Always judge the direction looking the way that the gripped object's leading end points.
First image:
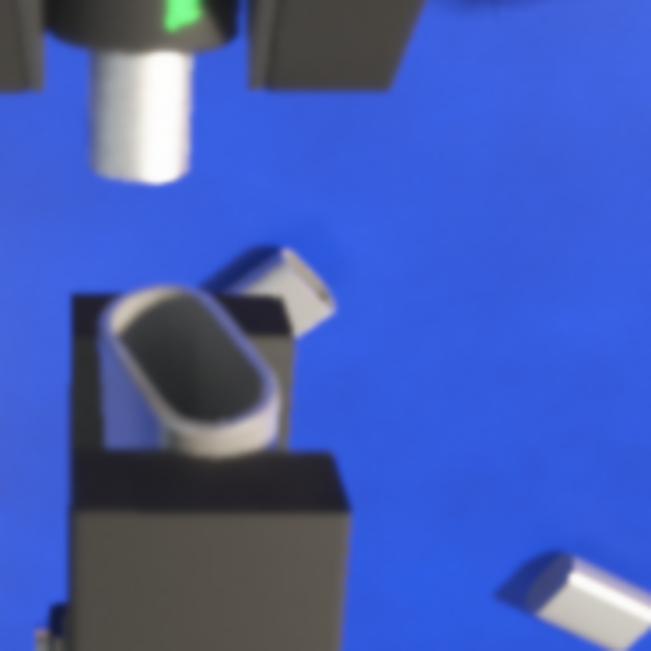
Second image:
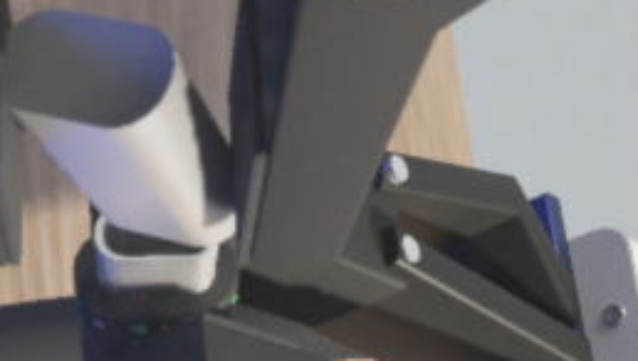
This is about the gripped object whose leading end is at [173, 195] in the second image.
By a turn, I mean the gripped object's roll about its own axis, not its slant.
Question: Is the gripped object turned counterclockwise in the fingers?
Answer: No
